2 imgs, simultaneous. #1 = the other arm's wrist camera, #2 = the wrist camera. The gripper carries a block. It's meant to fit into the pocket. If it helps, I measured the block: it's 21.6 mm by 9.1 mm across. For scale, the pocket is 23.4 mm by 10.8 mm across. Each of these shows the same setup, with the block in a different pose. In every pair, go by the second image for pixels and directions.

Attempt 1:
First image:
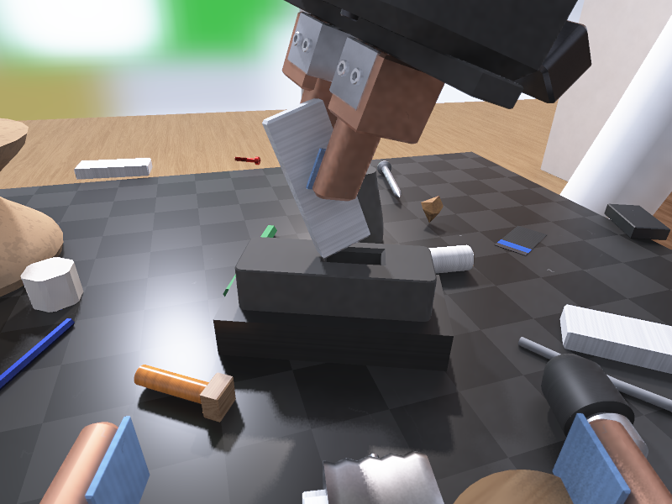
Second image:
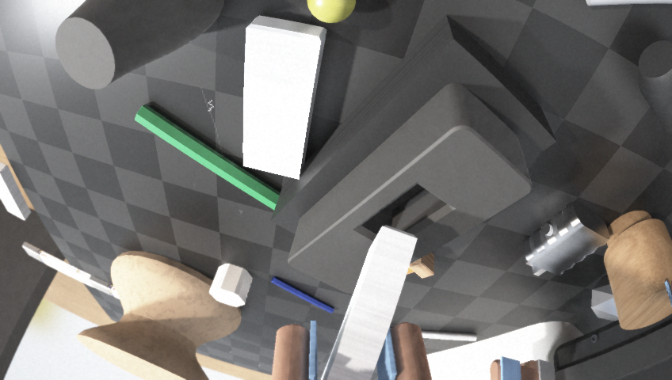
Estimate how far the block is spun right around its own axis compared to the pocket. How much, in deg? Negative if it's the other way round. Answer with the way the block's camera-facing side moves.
-26

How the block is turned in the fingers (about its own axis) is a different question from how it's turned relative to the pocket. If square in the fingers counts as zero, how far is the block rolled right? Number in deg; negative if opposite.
2

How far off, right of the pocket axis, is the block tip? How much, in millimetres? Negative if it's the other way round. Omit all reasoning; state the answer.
-2

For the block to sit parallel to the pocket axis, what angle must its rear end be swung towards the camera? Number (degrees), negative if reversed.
17

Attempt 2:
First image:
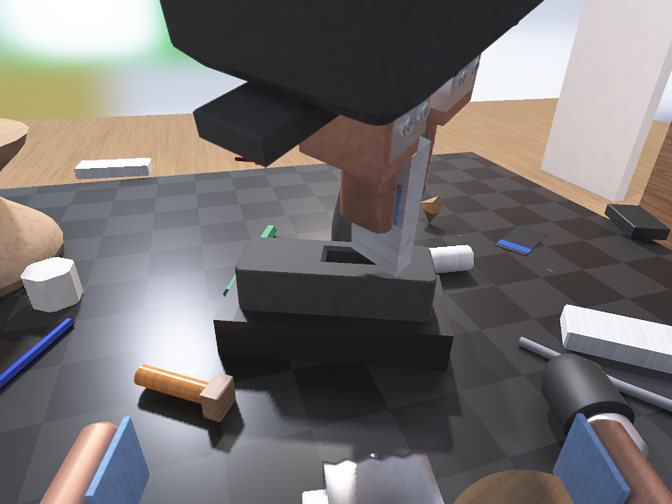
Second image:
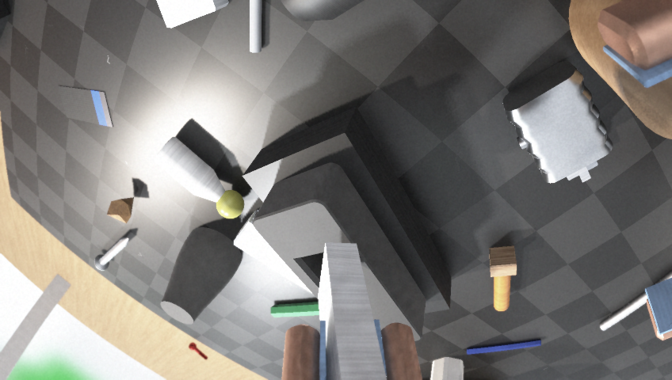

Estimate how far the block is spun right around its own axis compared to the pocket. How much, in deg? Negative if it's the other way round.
38

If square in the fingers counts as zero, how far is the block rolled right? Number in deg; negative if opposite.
6

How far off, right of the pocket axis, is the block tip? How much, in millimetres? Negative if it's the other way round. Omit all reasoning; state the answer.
1

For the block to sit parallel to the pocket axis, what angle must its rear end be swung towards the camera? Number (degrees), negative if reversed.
-14

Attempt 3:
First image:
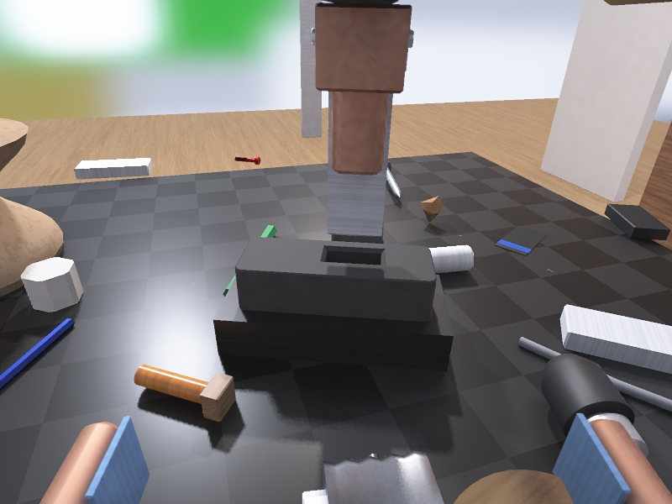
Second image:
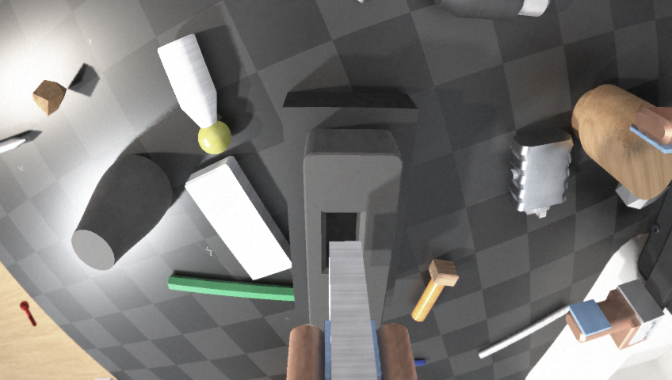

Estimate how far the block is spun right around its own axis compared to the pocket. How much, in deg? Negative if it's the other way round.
0

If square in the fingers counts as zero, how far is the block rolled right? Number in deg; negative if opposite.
0

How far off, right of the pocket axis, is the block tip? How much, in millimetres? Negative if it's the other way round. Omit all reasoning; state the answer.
0

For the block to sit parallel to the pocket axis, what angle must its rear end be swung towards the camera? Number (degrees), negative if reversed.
0

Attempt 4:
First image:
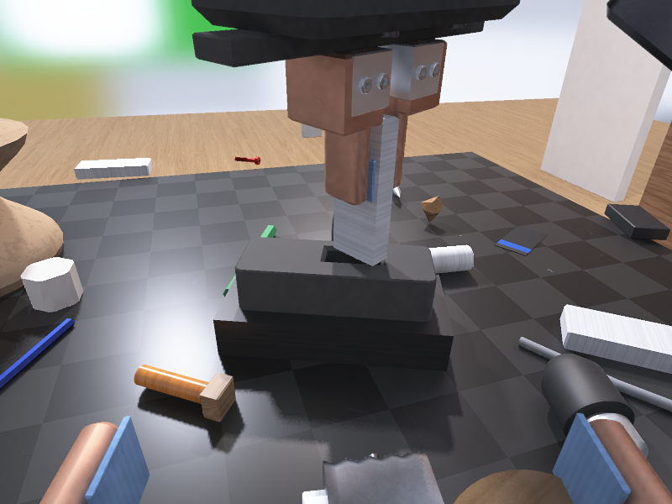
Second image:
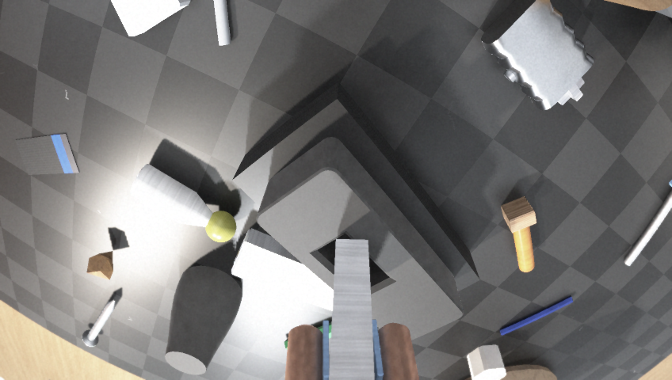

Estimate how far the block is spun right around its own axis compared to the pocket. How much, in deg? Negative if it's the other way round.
39

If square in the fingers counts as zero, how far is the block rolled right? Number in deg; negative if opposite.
0

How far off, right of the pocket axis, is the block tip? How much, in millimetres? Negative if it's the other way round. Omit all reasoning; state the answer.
-1

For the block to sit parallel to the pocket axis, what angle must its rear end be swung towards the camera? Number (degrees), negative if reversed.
0

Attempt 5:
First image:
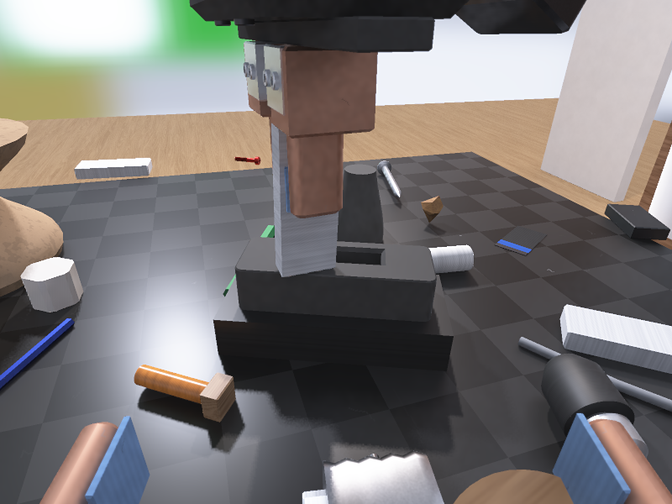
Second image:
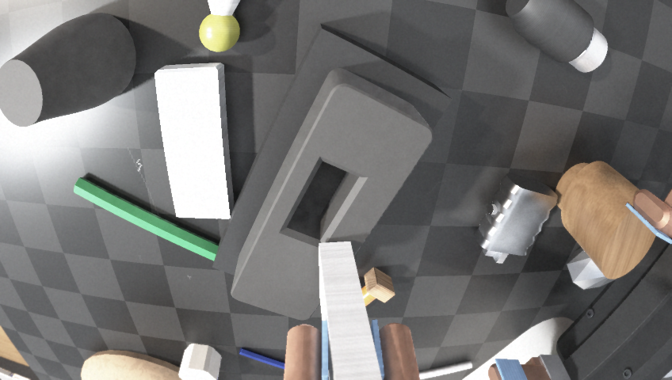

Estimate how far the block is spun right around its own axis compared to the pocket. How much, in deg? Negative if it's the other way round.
-27

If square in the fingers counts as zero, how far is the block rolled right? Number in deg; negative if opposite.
0

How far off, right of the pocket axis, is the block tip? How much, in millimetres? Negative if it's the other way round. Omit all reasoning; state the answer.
2

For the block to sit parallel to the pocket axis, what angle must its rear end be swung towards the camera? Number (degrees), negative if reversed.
0

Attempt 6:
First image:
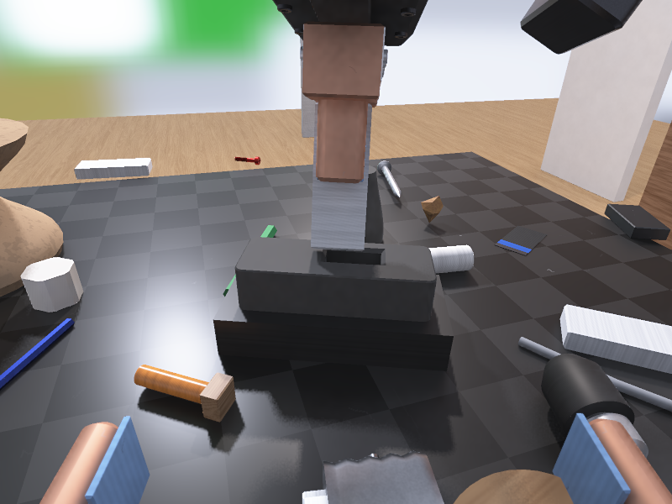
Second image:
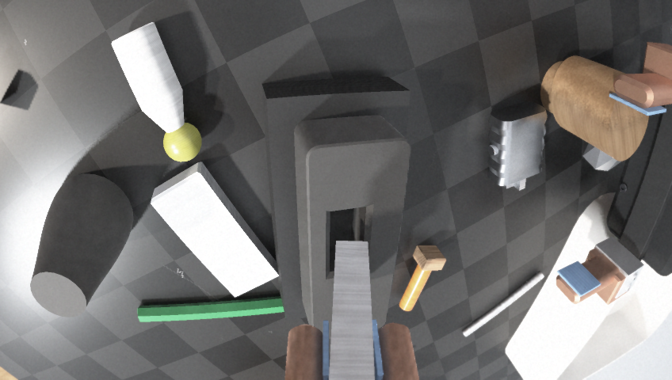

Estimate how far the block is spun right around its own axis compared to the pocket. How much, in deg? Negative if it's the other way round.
0

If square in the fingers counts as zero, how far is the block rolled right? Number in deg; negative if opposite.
0

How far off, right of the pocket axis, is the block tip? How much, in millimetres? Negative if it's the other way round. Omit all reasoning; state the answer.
-2

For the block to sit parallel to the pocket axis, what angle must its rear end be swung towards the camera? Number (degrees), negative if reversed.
-6
